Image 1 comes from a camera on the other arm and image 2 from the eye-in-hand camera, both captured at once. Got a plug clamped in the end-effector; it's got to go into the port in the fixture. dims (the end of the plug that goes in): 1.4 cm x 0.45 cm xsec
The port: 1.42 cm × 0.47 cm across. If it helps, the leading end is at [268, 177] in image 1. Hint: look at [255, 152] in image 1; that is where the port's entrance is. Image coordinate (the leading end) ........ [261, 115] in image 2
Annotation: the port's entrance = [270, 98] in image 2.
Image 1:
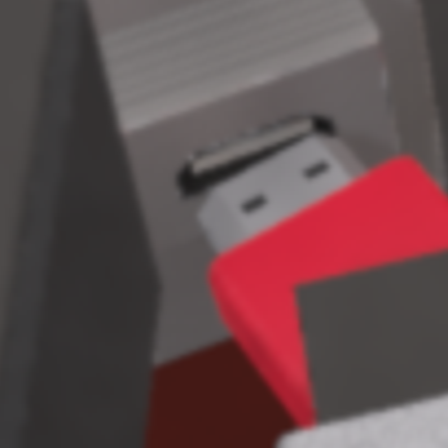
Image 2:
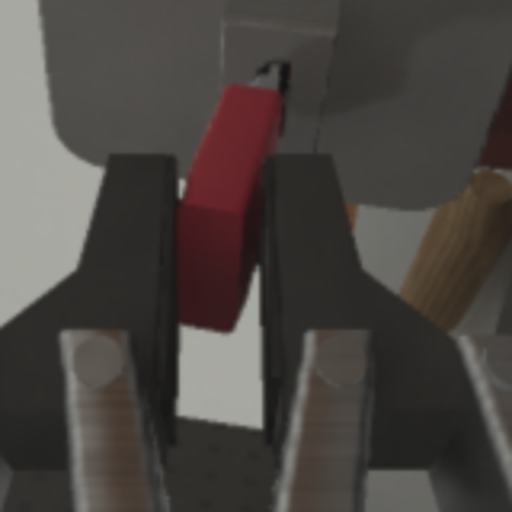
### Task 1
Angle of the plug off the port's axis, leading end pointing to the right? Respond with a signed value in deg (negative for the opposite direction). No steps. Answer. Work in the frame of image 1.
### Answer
-10

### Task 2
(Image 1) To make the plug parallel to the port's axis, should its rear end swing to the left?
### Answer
Yes

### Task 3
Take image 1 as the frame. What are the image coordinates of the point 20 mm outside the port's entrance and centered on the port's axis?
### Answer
[330, 312]

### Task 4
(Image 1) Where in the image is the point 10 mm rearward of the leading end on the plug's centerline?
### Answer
[322, 243]

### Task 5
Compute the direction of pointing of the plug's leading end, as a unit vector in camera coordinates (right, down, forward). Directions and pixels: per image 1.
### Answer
[-0.53, -0.48, 0.70]

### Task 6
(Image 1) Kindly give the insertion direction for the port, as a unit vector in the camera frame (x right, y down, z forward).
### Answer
[-0.40, -0.60, 0.69]

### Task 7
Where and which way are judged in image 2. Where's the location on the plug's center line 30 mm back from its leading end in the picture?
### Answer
[218, 241]

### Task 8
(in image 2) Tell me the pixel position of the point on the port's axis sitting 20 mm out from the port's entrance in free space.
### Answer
[256, 190]

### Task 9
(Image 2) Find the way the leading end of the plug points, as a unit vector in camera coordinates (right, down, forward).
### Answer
[0.21, -0.51, 0.84]

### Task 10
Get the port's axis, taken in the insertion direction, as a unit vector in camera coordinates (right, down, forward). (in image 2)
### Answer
[0.14, -0.65, 0.75]

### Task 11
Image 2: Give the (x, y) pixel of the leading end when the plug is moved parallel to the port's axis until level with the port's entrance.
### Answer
[264, 97]

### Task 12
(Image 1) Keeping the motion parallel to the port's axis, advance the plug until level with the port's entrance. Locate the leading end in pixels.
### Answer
[253, 144]

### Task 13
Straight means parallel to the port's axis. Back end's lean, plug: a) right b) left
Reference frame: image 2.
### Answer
b

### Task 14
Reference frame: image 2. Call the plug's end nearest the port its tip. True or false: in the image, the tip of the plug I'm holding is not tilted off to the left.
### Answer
True

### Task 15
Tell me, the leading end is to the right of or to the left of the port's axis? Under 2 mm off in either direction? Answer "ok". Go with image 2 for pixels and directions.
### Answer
ok
